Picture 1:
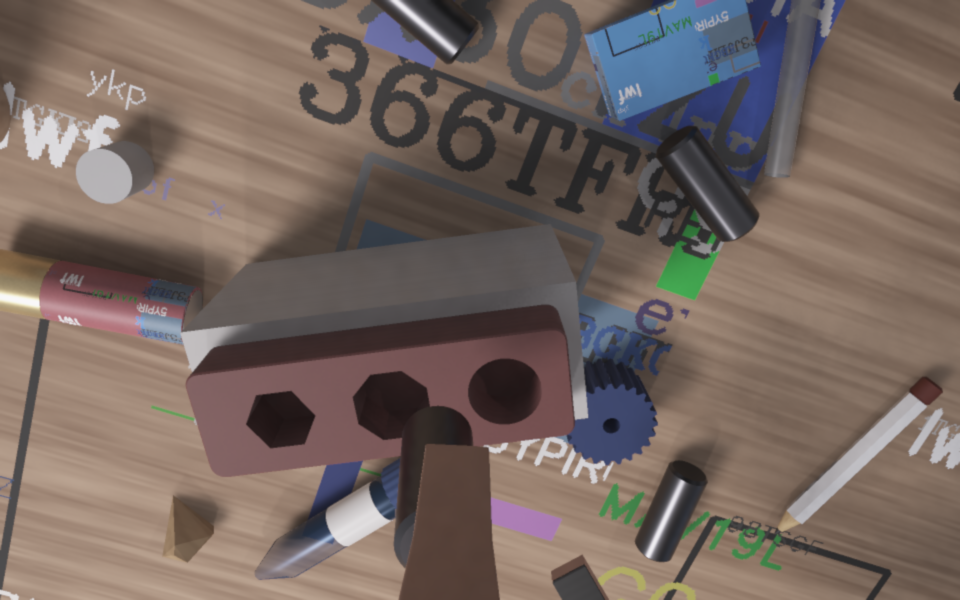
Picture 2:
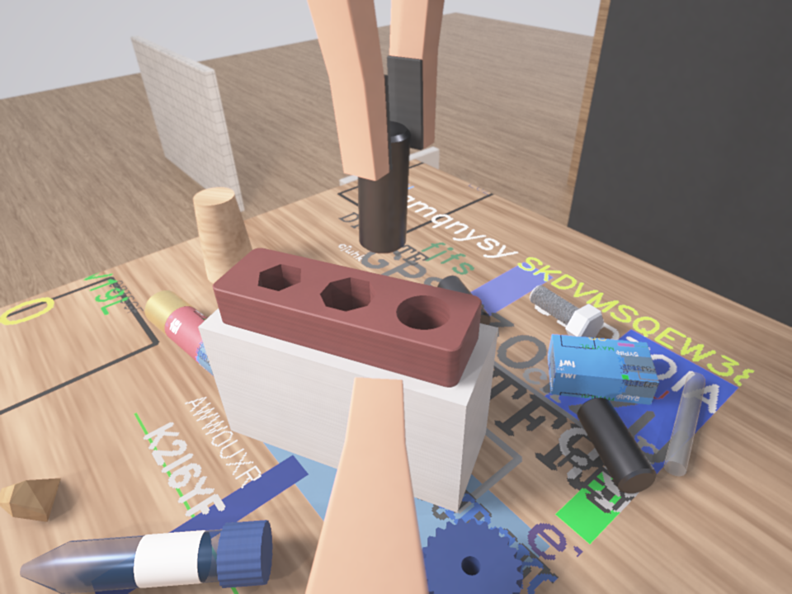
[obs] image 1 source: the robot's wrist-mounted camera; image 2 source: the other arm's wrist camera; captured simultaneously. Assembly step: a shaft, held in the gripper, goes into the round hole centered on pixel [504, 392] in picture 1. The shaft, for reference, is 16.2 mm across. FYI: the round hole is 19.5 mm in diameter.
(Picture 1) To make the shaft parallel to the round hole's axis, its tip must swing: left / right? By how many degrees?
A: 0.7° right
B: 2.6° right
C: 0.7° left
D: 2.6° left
B

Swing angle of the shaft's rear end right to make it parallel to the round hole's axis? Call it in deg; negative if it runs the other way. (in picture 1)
-2.6

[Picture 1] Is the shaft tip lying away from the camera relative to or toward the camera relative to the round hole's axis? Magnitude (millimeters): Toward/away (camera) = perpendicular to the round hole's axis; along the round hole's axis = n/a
Toward, 1.4 mm

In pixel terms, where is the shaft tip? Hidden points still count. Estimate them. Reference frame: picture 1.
x=437, y=434

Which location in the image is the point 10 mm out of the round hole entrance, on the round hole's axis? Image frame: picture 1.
x=506, y=410

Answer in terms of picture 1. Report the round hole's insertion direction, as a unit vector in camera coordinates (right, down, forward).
[-0.02, -0.35, 0.94]

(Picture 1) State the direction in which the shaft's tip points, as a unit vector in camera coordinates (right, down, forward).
[-0.06, -0.33, 0.94]

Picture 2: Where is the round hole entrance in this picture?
x=423, y=311

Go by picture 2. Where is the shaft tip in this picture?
x=382, y=242

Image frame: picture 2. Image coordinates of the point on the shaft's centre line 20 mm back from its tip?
x=383, y=189

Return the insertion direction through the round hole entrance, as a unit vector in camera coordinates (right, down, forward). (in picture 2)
[0.02, 0.80, 0.60]

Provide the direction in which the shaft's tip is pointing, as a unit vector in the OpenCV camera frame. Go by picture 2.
[-0.02, 0.80, 0.61]

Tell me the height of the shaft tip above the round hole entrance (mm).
23.0 mm

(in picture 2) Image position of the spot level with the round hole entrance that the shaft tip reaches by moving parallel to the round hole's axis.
x=384, y=296

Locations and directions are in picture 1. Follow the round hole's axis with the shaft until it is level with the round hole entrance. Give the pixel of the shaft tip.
x=440, y=388

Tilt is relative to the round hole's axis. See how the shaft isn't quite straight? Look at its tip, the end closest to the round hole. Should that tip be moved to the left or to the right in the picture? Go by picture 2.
Right

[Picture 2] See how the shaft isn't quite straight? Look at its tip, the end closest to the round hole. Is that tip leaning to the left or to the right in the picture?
Left
